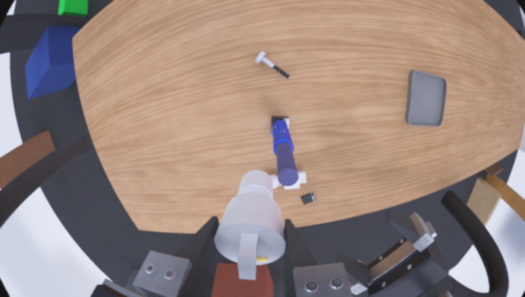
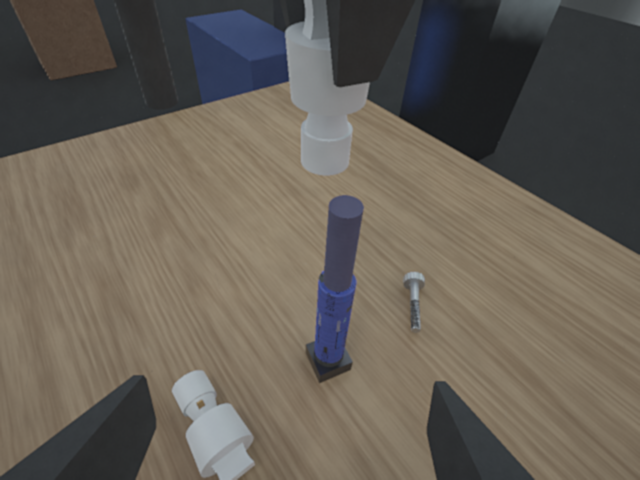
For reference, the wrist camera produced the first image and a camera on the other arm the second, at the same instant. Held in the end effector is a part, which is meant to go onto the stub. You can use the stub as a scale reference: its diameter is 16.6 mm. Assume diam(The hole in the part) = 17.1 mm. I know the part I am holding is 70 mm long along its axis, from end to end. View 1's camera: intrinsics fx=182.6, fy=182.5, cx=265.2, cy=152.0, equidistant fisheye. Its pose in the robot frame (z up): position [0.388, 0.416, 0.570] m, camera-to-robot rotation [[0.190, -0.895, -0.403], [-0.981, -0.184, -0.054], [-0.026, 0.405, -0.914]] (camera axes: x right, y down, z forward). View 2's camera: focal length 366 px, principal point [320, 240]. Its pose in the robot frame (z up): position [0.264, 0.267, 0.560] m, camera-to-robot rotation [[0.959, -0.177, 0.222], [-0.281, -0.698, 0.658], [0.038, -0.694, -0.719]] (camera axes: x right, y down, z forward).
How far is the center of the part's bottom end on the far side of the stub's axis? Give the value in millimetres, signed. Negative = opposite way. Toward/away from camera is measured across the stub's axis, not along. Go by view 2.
20.5

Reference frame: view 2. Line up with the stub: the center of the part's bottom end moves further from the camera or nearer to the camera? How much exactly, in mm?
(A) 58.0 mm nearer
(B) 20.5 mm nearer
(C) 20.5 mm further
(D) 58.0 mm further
B

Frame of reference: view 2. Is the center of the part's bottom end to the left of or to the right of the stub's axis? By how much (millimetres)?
Left, 12.0 mm
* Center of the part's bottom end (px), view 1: [257, 183]
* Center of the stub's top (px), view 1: [288, 177]
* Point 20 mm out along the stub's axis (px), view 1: [290, 192]
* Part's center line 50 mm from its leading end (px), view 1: [250, 236]
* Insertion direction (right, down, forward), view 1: [0.03, -0.41, 0.91]
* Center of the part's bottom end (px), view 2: [324, 161]
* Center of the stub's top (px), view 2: [346, 206]
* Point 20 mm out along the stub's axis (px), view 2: [350, 171]
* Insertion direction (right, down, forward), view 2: [-0.04, 0.69, 0.72]
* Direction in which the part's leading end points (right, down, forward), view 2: [-0.04, 0.69, 0.72]
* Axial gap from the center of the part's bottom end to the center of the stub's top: 10.0 mm
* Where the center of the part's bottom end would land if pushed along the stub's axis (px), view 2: [324, 178]
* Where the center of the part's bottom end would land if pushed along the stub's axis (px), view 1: [257, 176]
